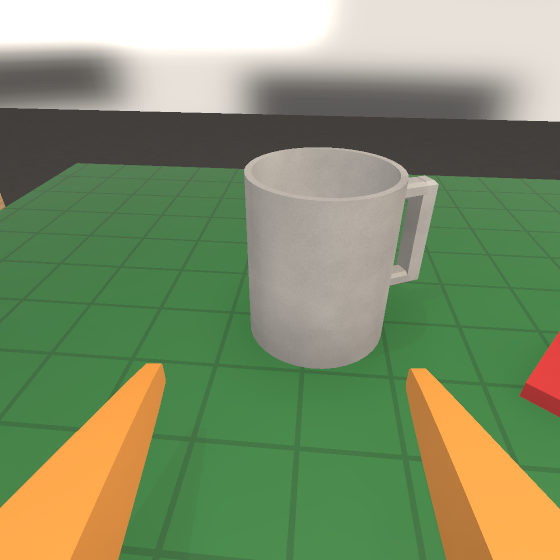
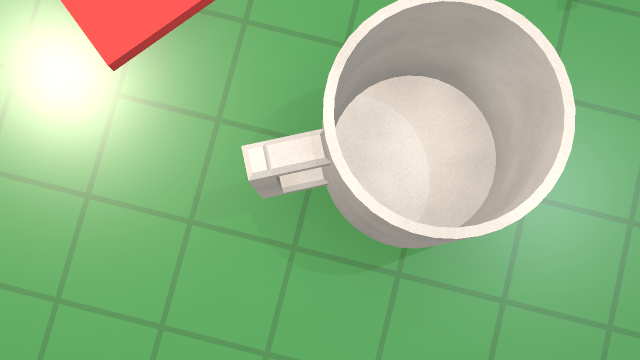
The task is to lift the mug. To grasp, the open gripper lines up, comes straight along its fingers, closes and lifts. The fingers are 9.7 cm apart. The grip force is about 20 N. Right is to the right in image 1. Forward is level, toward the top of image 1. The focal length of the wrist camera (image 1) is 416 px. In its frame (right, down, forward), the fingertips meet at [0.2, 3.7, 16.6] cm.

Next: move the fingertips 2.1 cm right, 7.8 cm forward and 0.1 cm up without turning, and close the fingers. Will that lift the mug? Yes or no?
Yes

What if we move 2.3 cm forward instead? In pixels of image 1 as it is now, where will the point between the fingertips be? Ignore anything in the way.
[284, 335]

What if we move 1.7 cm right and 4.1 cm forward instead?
[319, 310]

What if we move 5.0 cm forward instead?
[284, 299]

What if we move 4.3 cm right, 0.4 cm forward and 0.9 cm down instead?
[386, 382]

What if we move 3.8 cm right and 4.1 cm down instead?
[368, 439]

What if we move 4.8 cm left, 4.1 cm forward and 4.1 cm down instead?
[194, 372]

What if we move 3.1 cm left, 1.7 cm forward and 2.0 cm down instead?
[215, 378]

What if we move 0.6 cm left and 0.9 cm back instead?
[269, 390]
